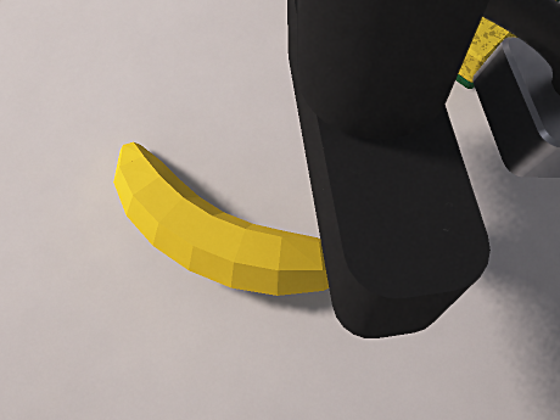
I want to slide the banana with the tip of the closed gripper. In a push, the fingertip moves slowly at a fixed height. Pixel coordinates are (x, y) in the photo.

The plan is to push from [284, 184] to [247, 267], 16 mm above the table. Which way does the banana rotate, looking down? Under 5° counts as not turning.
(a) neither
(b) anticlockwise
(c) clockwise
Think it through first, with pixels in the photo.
In the photo, it goes mostly down.
The center of mass is at [214, 230].
The push's line passes right of the center of mass.
Pushing down, right of the center of mass, turns it clockwise.
Answer: c
